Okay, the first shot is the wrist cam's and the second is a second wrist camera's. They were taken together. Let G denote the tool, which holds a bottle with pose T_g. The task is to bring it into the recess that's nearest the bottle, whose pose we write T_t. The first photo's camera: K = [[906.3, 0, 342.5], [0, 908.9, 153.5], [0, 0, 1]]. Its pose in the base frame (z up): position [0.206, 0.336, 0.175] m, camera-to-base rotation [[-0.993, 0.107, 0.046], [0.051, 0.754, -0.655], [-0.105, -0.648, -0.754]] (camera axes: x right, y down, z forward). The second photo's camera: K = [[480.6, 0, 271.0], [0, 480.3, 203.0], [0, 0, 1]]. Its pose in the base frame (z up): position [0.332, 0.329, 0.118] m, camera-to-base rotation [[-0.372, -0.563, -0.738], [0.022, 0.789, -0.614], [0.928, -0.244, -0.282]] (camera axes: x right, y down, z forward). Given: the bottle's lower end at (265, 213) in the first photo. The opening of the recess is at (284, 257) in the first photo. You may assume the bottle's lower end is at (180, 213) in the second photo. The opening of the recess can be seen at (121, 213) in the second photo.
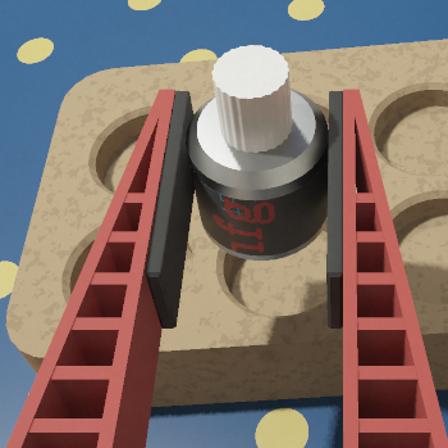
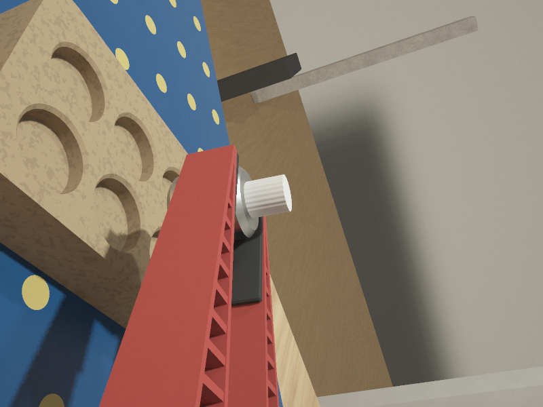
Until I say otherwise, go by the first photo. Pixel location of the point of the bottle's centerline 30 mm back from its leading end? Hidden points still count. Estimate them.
(253, 95)

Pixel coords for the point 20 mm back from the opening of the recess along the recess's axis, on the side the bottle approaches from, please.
(268, 196)

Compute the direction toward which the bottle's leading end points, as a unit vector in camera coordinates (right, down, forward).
[0.00, 0.65, 0.76]

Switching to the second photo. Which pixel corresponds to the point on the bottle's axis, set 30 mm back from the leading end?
(270, 196)

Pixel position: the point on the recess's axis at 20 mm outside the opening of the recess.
(172, 199)

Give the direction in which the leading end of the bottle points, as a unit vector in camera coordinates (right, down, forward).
[-0.96, 0.18, 0.21]

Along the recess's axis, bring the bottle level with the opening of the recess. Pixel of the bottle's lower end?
(118, 230)

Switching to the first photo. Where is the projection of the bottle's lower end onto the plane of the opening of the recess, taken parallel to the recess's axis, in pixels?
(285, 284)

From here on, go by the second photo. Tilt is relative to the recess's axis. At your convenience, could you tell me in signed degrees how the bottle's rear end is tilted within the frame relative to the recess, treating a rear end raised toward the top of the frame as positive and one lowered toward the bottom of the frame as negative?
-4°

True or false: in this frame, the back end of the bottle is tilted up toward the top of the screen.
False

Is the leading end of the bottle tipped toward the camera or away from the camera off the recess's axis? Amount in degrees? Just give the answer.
Toward, 4°

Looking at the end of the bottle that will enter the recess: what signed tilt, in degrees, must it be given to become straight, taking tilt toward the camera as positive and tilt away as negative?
-4°

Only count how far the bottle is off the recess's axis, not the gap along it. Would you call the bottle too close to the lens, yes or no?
Yes

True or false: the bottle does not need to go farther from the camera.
False

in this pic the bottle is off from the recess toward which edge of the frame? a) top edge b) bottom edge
b

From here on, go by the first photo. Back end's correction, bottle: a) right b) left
b

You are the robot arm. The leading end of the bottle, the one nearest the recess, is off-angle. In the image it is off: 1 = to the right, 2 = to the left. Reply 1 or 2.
2
